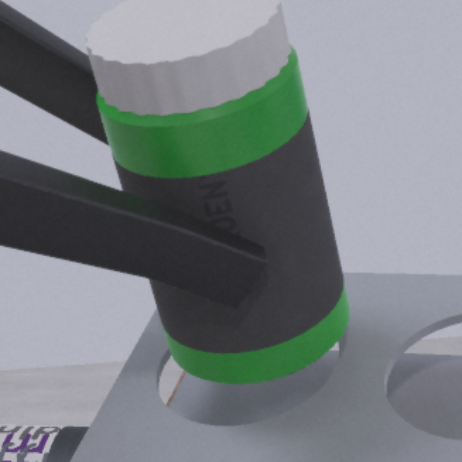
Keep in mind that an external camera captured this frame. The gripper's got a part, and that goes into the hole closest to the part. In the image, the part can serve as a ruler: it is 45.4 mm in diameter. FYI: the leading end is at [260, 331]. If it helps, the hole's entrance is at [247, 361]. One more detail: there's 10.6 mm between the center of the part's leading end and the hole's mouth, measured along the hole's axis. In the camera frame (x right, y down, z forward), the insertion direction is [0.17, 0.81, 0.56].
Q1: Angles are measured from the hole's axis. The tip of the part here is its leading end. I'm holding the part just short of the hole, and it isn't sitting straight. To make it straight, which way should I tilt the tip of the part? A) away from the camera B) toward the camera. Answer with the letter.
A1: A
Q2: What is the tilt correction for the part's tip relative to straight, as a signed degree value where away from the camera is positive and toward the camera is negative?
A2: +2°
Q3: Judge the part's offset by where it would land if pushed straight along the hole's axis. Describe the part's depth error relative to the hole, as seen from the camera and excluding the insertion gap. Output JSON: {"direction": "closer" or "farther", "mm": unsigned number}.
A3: {"direction": "closer", "mm": 3.2}
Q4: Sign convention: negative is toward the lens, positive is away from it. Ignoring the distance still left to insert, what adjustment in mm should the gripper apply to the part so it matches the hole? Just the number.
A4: 3.2
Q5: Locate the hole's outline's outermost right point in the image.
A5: [336, 337]
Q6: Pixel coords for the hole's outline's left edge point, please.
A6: [156, 385]
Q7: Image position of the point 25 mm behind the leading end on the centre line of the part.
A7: [239, 247]
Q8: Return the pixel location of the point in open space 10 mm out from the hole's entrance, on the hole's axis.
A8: [239, 331]
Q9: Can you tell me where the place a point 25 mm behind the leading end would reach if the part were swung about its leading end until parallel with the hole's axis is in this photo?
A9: [240, 250]
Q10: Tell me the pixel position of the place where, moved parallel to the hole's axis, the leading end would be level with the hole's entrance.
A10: [269, 364]
